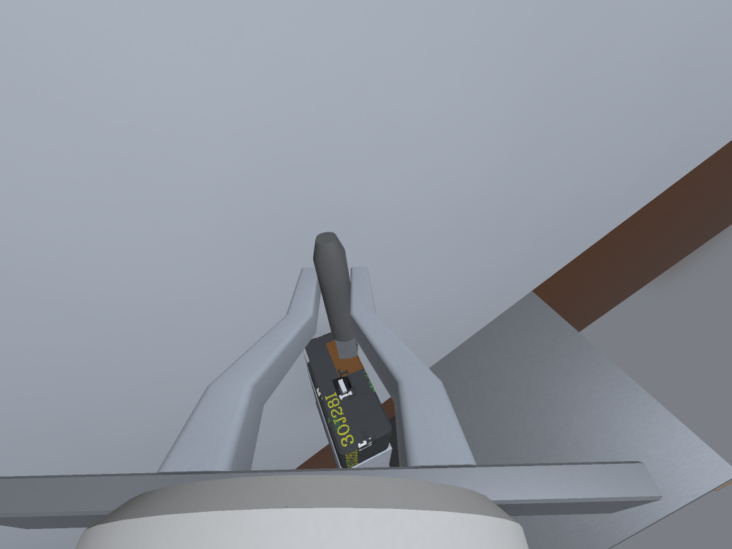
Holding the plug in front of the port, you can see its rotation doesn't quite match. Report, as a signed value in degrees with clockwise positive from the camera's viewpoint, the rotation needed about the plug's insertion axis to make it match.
-23 degrees
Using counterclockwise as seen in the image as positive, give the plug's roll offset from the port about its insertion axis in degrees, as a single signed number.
-23
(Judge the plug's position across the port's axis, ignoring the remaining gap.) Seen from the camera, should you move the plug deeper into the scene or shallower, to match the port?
Deeper
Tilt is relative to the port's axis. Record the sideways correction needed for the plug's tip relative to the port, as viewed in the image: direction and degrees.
Left, 4°
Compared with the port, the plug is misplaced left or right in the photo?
Right
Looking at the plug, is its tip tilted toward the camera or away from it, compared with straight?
toward
